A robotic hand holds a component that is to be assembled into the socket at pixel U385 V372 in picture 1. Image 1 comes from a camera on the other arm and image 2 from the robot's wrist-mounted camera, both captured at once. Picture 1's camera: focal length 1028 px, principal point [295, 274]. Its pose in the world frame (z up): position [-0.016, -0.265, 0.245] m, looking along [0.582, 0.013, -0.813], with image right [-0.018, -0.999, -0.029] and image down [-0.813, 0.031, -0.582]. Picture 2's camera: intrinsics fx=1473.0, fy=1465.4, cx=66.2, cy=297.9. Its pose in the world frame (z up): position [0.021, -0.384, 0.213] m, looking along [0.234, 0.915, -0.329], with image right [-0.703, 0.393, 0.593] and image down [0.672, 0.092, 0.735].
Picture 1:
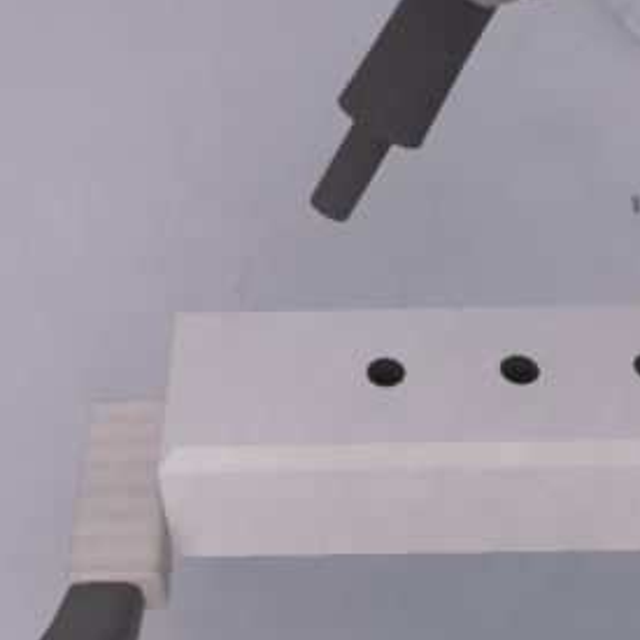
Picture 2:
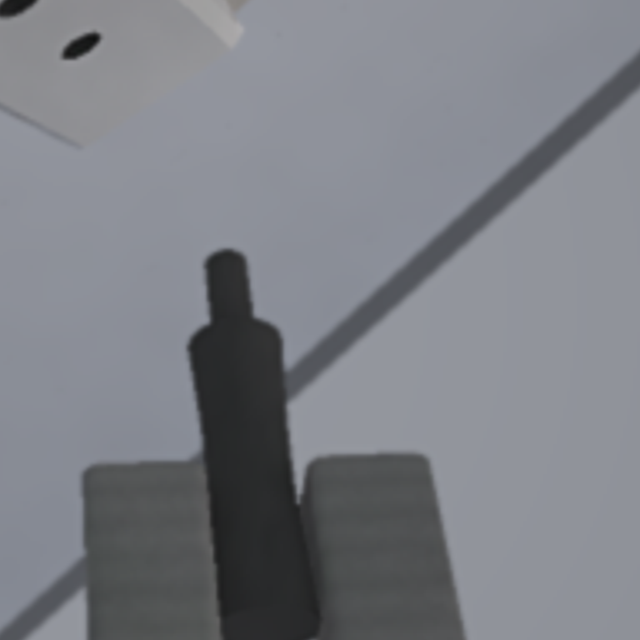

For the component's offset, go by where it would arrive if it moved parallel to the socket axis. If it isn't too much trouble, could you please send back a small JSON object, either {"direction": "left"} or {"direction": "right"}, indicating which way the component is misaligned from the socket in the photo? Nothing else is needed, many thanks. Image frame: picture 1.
{"direction": "left"}
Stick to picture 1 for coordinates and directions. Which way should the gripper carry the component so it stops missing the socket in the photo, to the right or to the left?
It should carry it to the right.
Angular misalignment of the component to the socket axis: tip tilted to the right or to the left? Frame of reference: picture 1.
left
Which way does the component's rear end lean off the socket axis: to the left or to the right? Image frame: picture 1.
right
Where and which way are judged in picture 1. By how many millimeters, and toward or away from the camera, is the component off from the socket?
0.8 mm toward the camera.
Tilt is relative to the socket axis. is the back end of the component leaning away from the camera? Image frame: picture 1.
yes
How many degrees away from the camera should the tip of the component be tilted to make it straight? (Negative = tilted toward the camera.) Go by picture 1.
16°
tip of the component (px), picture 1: [328, 209]
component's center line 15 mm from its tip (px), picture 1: [419, 53]
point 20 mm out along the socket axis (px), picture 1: [392, 215]
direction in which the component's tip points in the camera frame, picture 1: [-0.46, 0.78, 0.44]
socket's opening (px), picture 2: [81, 46]
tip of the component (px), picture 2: [225, 262]
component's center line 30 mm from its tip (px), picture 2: [262, 584]
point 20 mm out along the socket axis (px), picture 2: [192, 243]
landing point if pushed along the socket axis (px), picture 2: [109, 58]
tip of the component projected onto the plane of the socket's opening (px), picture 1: [330, 377]
